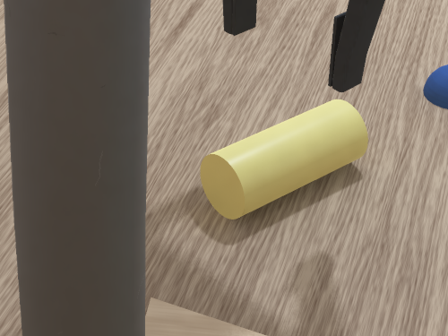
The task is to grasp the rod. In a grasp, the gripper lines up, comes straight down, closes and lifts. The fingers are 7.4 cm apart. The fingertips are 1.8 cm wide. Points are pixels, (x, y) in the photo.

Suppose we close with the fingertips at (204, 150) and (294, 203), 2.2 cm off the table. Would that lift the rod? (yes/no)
yes
